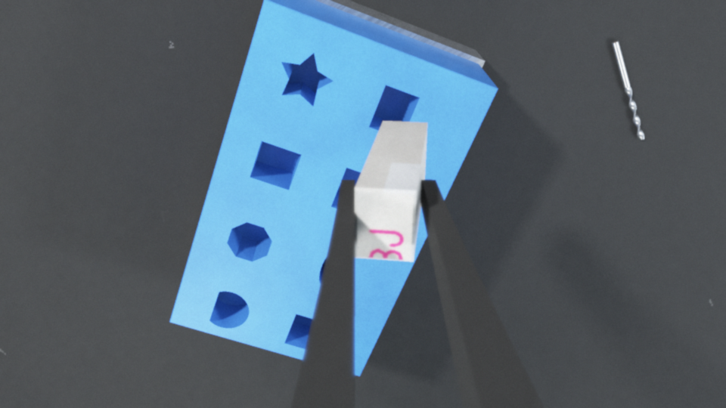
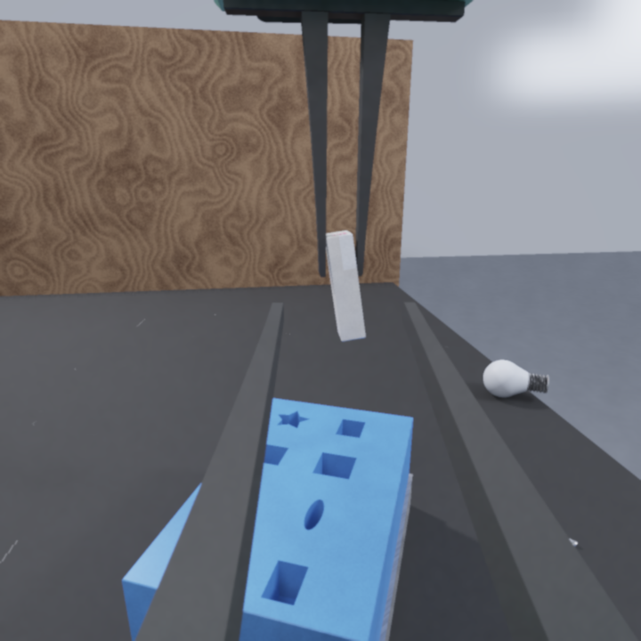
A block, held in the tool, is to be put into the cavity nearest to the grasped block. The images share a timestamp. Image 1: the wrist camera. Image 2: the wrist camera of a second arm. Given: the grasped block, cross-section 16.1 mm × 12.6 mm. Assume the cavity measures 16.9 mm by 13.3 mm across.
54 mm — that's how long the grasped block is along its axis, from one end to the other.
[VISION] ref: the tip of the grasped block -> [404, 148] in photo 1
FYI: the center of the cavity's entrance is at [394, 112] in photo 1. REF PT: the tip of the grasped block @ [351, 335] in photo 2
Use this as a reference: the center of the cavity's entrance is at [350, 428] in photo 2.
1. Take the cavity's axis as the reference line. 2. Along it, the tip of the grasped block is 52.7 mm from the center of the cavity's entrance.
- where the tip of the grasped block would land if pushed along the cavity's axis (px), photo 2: [349, 423]
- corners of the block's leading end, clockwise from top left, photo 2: [339, 332], [359, 329], [364, 337], [342, 341]
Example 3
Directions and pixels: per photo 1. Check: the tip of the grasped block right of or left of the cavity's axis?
right
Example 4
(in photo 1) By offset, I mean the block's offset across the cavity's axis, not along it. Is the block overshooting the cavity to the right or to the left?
right
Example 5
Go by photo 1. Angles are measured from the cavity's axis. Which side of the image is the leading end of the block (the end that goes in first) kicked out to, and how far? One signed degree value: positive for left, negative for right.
-7.8°
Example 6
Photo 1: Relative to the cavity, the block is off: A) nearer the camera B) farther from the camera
A
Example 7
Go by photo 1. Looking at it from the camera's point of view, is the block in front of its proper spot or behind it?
front
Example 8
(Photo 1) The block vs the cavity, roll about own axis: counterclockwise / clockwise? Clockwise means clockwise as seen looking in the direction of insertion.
counterclockwise
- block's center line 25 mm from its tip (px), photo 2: [345, 289]
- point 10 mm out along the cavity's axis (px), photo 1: [395, 120]
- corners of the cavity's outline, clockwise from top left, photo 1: [385, 84], [419, 97], [402, 138], [368, 127]
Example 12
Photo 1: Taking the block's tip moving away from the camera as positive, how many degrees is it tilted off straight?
4.6°
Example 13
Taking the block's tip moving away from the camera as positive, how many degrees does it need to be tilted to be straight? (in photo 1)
-4.6°
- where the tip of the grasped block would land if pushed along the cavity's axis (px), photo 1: [394, 97]
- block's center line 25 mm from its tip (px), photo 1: [396, 178]
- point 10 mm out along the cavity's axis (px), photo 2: [351, 412]
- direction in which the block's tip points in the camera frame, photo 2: [0.15, 0.95, 0.29]
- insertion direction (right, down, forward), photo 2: [-0.01, 0.94, 0.33]
